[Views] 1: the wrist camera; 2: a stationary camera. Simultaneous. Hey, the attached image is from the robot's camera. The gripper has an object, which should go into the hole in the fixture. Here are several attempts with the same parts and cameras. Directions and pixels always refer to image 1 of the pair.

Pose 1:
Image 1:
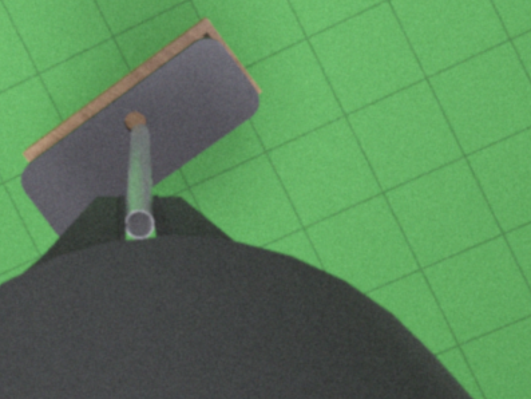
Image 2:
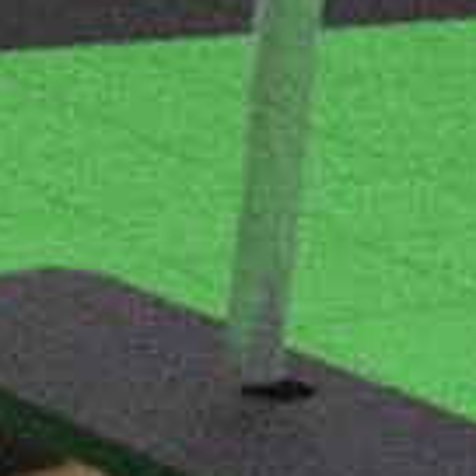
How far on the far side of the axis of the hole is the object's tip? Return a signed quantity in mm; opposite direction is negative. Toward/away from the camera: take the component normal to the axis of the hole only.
3.2

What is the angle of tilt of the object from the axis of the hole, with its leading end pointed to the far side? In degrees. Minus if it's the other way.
3

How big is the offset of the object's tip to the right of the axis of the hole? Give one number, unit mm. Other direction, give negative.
2.7
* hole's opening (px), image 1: (135, 122)

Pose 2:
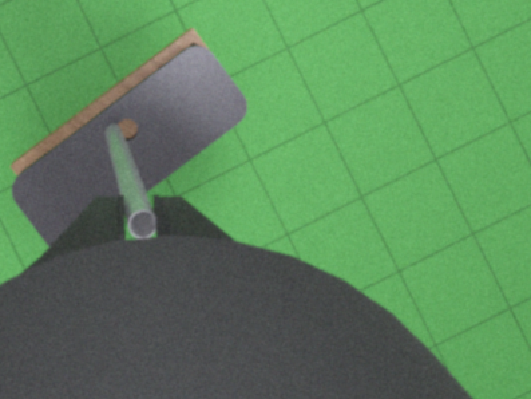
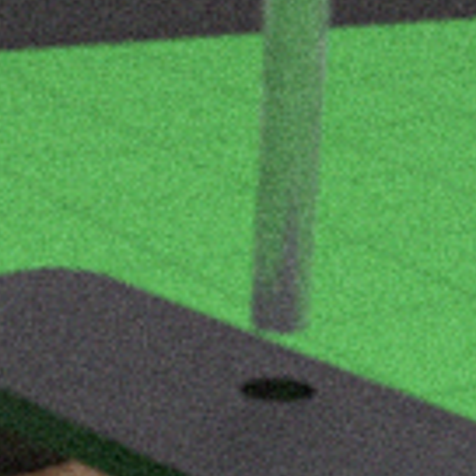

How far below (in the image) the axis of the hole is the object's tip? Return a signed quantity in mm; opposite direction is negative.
-0.4

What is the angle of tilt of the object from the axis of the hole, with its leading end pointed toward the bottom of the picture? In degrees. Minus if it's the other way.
0

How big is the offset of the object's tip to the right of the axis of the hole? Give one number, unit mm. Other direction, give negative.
-6.2
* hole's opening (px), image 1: (127, 129)

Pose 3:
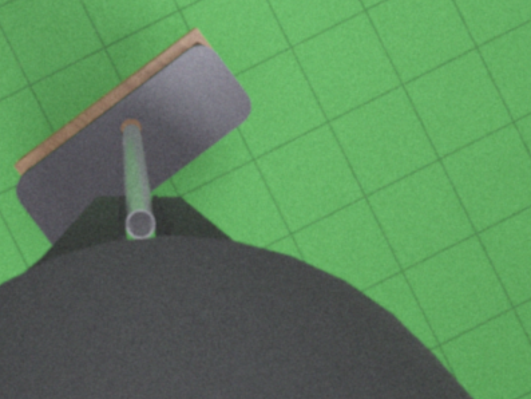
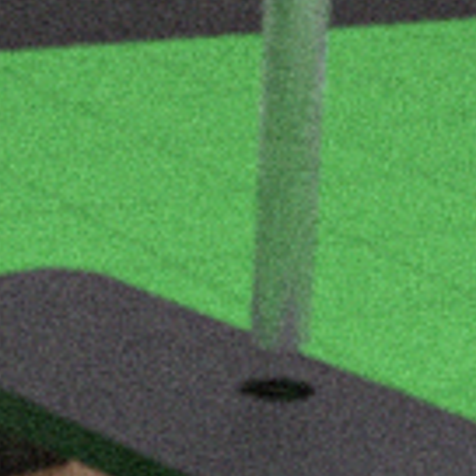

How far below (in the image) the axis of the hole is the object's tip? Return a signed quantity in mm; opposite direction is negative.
0.0

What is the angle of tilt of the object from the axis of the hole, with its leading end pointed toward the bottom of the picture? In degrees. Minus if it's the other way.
0

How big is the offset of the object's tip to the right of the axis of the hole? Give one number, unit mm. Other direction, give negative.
0.0
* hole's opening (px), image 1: (131, 129)
